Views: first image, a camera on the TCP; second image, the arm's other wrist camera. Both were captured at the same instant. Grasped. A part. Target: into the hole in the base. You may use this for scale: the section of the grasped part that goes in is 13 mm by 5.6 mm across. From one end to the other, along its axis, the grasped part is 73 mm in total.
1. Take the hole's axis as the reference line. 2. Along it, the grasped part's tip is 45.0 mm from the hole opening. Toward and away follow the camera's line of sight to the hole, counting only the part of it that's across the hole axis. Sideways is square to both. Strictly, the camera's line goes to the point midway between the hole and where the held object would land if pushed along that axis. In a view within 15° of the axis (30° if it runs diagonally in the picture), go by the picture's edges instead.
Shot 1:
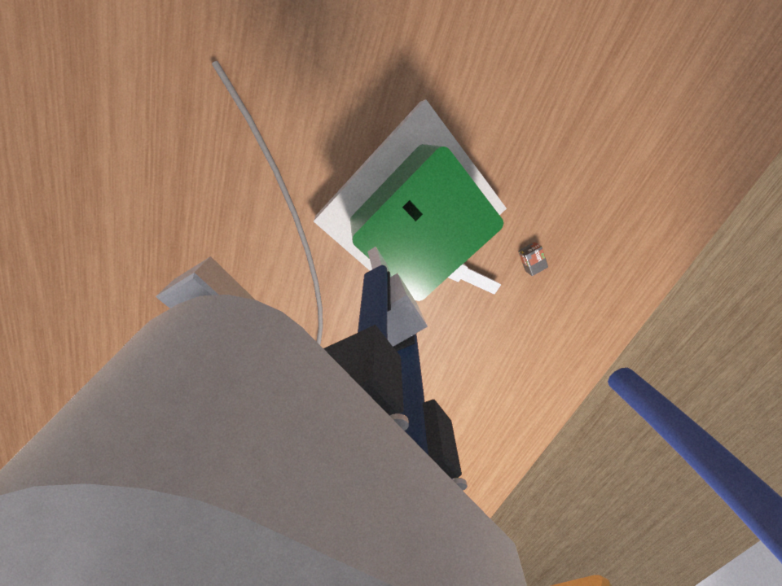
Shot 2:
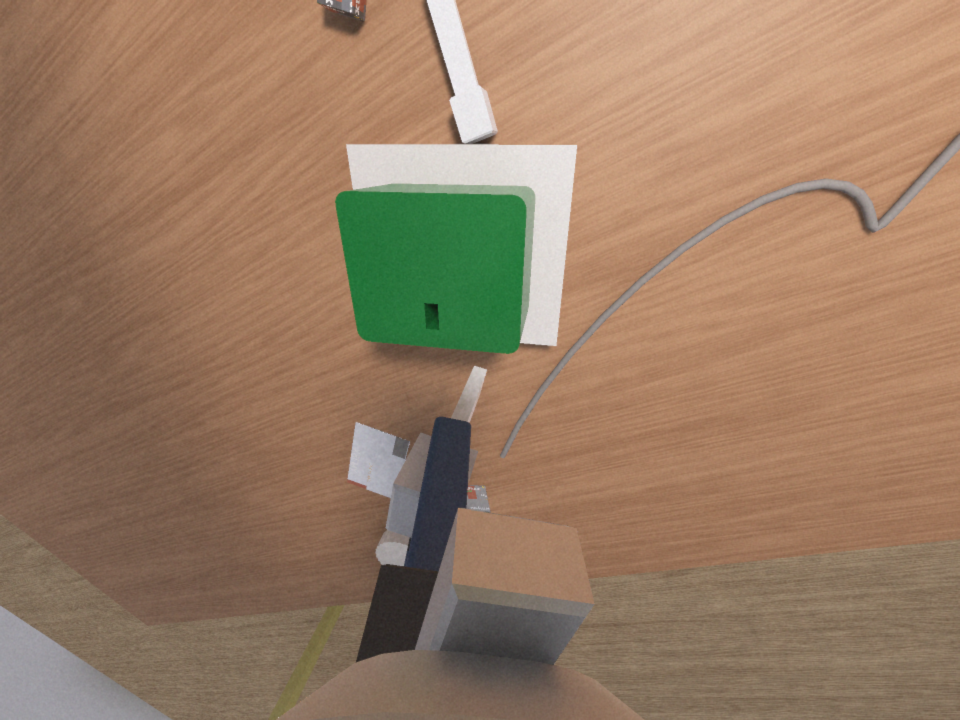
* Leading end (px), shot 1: (377, 257)
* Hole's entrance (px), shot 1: (412, 210)
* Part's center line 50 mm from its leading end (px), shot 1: (389, 296)
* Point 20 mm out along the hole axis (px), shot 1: (418, 217)
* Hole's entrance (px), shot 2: (431, 316)
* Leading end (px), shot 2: (477, 380)
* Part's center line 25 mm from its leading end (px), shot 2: (463, 413)
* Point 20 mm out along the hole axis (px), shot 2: (419, 331)
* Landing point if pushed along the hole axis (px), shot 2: (494, 336)
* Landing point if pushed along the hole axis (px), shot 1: (370, 235)
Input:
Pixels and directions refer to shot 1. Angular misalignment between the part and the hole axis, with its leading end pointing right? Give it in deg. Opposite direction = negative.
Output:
-0.1
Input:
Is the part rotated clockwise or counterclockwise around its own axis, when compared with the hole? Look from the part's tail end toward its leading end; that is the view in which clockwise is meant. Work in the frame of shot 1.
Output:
Clockwise
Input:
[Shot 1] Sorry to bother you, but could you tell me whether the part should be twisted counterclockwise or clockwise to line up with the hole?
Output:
Counterclockwise
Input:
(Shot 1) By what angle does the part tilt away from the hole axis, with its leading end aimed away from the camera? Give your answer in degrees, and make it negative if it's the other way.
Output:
-0.8
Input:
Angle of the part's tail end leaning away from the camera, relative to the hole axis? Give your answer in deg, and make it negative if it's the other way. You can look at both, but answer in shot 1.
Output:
0.8
